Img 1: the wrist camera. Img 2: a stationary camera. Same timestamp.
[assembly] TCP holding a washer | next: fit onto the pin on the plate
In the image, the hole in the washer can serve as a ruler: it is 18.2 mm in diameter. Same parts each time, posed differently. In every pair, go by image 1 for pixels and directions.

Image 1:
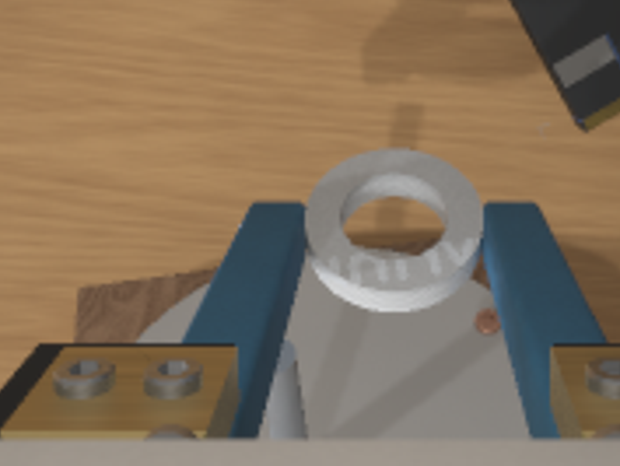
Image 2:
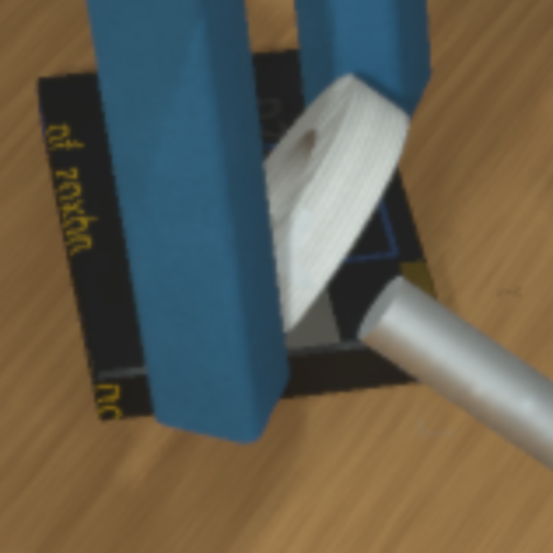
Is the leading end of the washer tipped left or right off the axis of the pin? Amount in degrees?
0°
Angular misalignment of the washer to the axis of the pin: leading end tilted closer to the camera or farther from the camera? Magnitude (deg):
0°
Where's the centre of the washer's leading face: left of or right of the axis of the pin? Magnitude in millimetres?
right, 20.9 mm
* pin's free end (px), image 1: (275,355)
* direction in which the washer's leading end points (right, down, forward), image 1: [0.00, 0.71, 0.70]

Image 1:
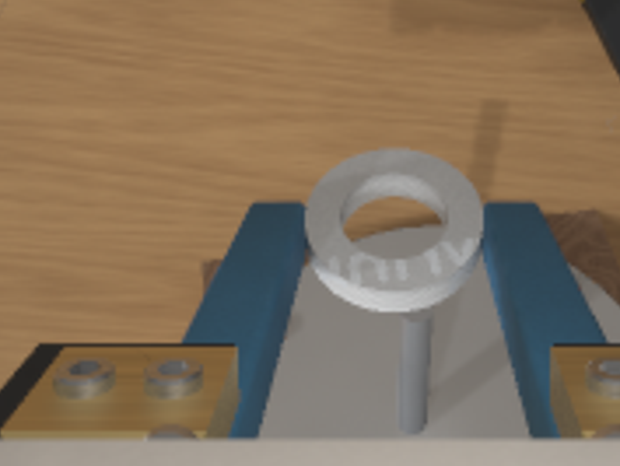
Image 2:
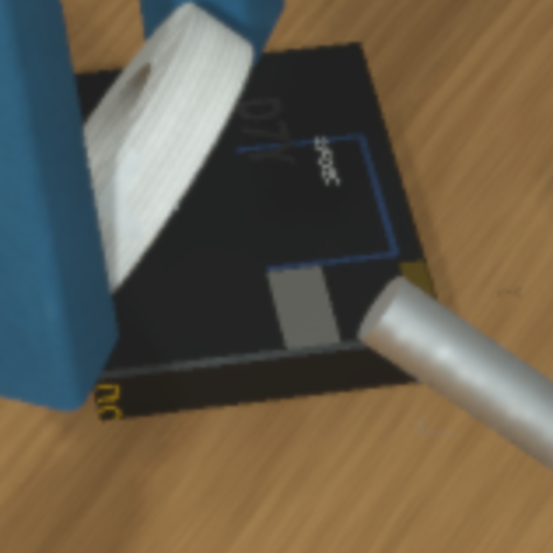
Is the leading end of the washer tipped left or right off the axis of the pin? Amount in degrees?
0°
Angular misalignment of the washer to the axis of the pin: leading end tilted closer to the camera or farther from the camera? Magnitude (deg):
0°
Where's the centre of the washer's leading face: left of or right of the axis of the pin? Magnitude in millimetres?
left, 4.2 mm
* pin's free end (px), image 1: (416,307)
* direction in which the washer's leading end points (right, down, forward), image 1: [0.00, 0.71, 0.70]

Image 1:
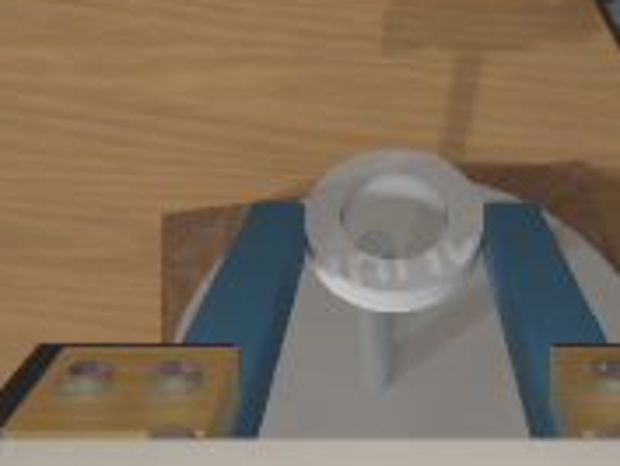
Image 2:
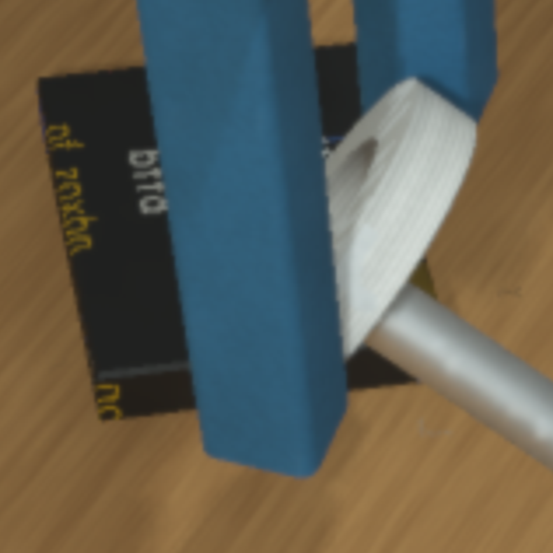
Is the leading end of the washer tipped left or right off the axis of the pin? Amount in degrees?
0°
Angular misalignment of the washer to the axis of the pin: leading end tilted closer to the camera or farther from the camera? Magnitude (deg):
0°
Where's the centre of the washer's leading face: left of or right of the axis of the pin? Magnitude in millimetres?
right, 3.2 mm
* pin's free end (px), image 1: (375,243)
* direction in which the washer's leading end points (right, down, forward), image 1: [0.00, 0.71, 0.70]

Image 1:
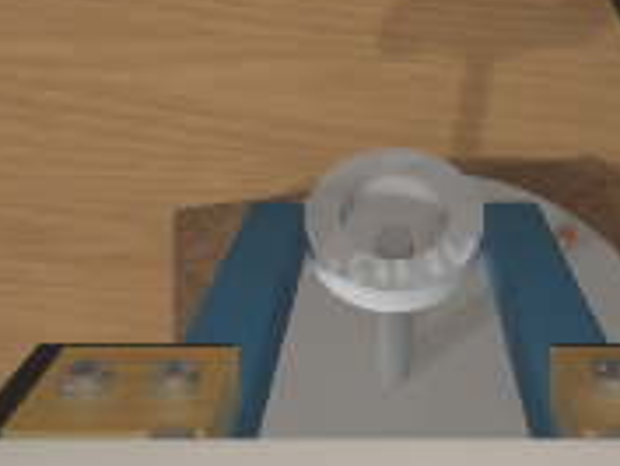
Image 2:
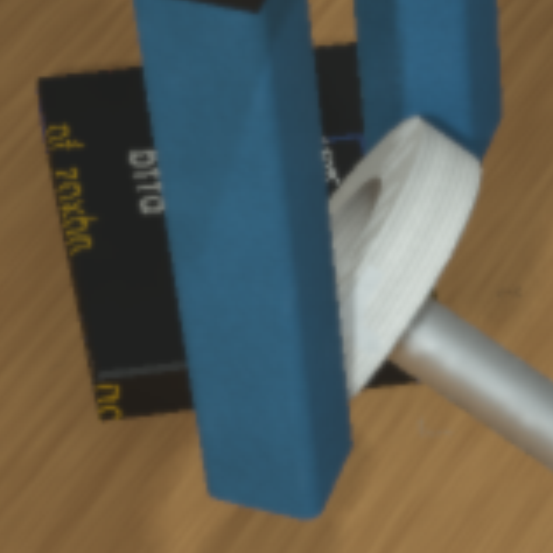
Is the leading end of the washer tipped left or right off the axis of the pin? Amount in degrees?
0°
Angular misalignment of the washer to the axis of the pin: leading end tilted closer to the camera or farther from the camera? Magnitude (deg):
0°
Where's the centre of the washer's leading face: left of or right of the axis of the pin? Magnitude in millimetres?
0.0 mm
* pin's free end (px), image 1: (394,238)
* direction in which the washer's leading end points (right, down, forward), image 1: [0.00, 0.71, 0.70]

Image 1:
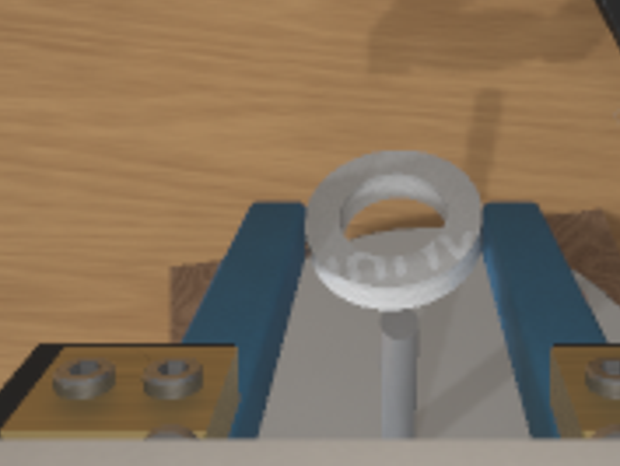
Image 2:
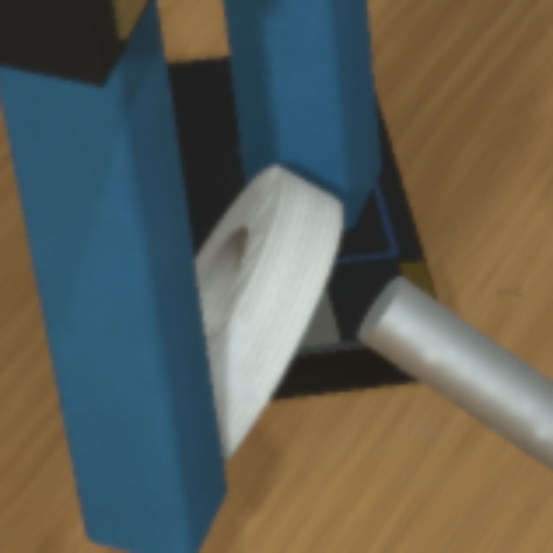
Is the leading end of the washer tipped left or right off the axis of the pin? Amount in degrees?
right, 5°
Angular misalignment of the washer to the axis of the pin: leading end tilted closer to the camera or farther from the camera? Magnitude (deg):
closer, 2°
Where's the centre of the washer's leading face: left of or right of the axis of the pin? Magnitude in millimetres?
left, 0.7 mm
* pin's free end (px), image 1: (399,322)
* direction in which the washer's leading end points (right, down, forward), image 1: [0.08, 0.74, 0.67]
